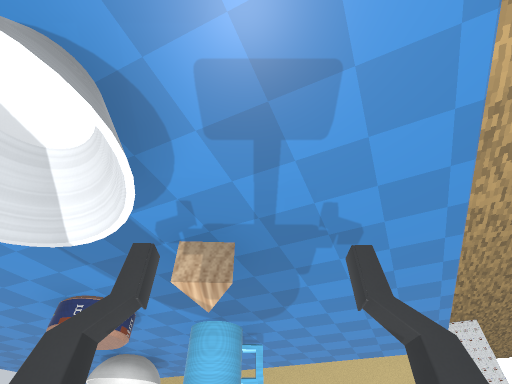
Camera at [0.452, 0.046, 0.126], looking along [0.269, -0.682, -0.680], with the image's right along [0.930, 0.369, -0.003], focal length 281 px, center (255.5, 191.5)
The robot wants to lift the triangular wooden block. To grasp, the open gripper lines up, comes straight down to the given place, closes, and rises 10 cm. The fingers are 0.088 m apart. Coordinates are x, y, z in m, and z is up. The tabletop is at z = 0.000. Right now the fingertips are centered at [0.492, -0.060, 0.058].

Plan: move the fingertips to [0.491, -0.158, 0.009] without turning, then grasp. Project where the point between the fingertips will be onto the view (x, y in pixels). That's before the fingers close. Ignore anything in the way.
[208, 256]

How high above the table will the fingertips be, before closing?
0.009 m

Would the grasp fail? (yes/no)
no

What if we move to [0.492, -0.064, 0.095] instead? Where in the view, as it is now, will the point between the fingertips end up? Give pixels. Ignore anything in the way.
[248, 341]

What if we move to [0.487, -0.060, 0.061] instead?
[241, 254]

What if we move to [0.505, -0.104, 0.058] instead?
[245, 292]
